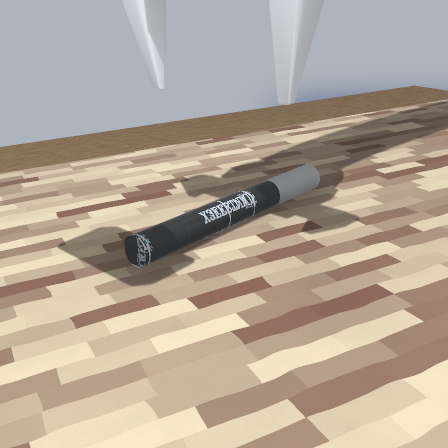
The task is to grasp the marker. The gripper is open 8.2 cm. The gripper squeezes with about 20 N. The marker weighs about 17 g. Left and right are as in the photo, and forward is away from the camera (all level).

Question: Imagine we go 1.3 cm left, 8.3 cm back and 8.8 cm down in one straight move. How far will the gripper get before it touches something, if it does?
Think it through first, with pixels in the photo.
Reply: Path of the gripper's tip: [215, 95] to [191, 350]
Height above the table: 7.3 cm to -1.5 cm
After 8.0 cm, a finger hits the marker at [145, 229].
Answer: About 8.0 cm
